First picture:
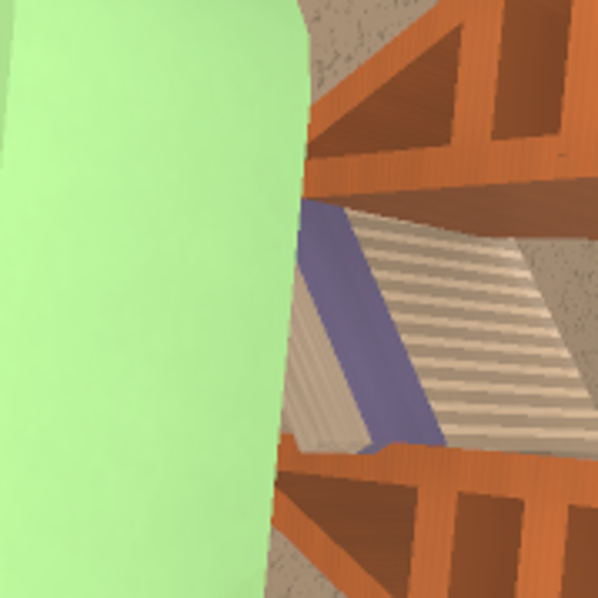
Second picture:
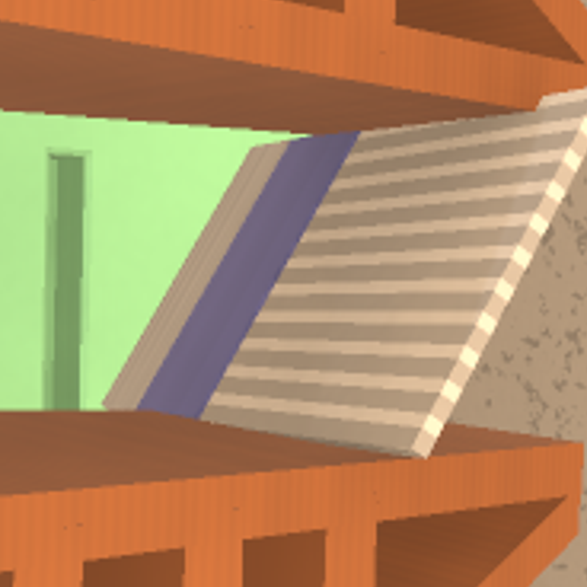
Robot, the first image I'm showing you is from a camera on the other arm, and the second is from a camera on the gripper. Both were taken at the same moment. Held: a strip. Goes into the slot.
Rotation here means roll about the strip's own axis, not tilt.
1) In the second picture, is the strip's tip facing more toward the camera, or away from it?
away
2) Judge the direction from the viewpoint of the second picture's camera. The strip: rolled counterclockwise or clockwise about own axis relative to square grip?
clockwise
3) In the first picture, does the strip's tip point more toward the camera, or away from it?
toward
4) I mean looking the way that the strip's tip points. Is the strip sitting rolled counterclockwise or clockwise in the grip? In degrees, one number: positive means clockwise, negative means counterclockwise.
31
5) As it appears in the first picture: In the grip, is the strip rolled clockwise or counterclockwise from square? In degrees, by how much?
31° counterclockwise
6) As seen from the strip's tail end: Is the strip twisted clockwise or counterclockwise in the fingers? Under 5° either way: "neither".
clockwise
